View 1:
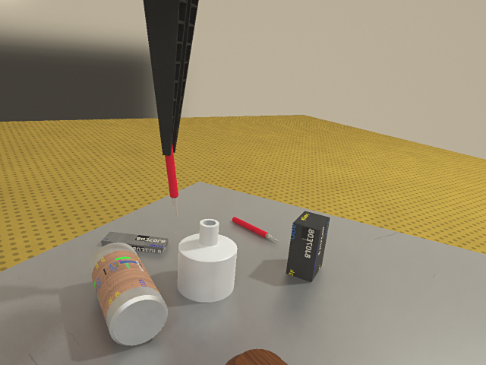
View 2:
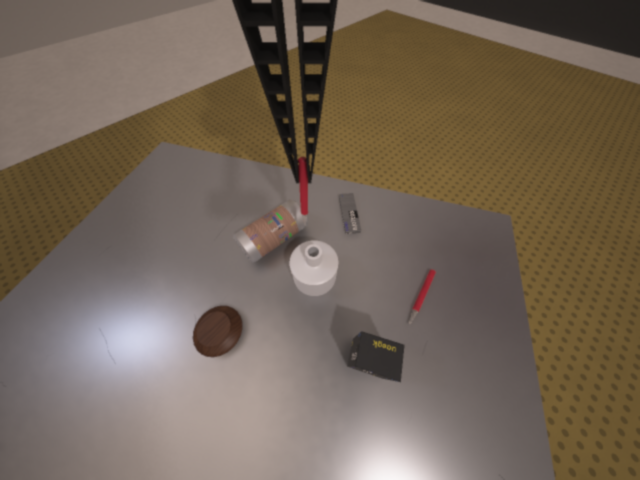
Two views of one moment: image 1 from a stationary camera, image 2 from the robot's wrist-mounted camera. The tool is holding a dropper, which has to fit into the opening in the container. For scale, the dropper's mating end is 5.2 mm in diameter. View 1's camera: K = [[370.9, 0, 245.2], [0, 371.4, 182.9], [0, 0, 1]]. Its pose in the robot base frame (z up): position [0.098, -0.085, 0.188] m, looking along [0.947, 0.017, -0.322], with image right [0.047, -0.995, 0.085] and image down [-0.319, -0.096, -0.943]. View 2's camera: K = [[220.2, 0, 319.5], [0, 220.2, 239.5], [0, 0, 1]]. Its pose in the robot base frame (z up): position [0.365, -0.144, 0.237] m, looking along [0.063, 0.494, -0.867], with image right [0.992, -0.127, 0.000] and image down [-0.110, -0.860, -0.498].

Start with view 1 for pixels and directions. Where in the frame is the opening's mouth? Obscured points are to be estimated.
(209, 222)

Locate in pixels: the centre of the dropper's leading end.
(176, 216)

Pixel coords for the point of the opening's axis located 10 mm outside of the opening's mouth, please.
(210, 211)

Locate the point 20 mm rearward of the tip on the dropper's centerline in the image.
(173, 192)

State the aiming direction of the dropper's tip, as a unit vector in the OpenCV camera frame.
[0.07, 0.96, 0.27]

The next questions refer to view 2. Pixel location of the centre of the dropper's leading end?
(304, 225)

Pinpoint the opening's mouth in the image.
(313, 251)

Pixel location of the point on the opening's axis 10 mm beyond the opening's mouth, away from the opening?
(313, 246)

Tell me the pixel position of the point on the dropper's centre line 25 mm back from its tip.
(304, 205)

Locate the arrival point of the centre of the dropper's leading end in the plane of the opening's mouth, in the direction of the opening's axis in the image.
(305, 228)

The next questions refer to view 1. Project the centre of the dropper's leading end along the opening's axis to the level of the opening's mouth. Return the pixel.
(176, 222)

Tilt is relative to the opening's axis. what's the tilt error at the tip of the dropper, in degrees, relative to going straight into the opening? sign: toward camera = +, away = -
+4°

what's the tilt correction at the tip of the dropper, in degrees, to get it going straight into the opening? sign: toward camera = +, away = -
-4°
